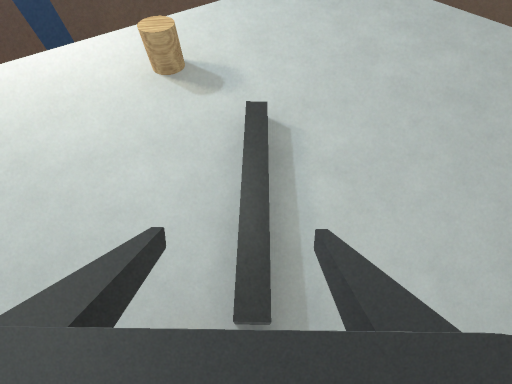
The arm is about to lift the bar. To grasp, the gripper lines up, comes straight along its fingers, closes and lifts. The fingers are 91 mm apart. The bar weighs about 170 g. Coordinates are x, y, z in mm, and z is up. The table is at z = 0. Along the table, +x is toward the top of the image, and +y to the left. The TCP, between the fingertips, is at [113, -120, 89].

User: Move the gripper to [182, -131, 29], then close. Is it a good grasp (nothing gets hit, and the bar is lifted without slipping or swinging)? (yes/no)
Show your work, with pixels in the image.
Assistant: Open fingertips: [210, 194] and [303, 195]
Their height above the table: 29 mm
Way in: clear.
The fingers overlap it by 4 mm from their tips.
Width at the pads: 27 mm
Once gripped, the pads press on it head-on.
Weight: about 170 g
Center of mass: [255, 187]
The pads can hold that.
Answer: yes
